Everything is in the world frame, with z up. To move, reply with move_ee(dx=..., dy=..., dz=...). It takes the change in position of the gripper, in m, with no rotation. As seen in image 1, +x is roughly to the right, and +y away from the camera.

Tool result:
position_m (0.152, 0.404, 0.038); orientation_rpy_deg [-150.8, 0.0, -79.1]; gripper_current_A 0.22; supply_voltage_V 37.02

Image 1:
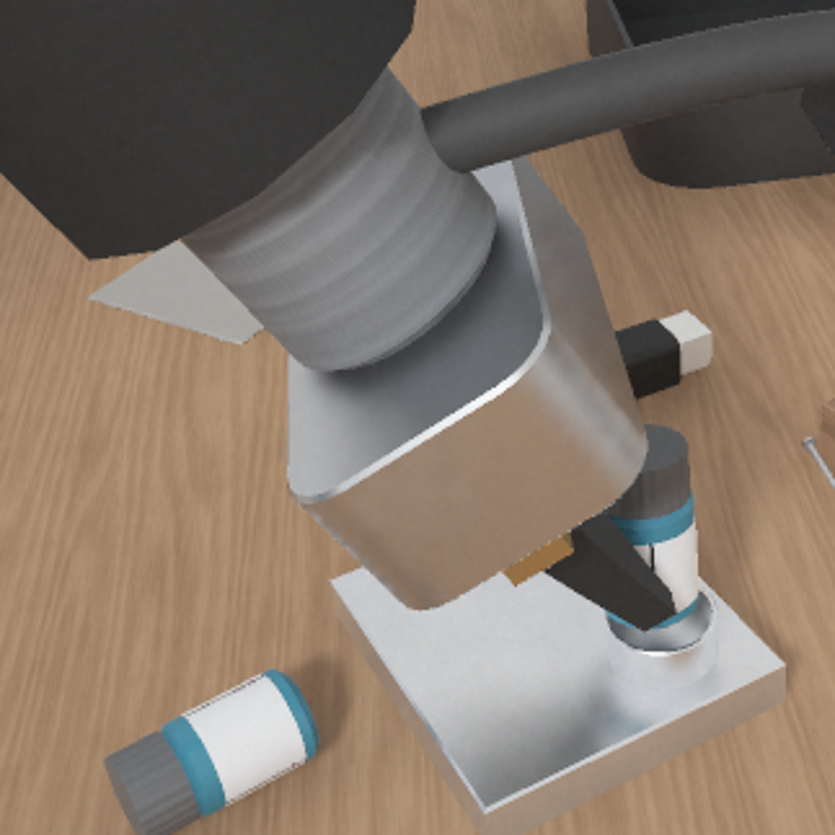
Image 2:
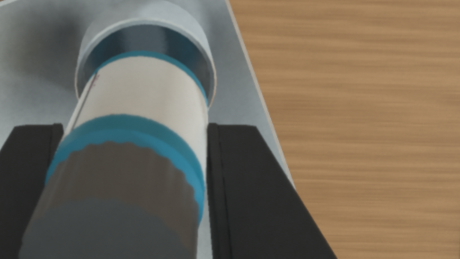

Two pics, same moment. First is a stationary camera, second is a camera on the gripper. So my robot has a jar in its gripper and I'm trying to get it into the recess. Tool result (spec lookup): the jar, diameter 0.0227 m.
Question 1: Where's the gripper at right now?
(0.152, 0.404, 0.038)
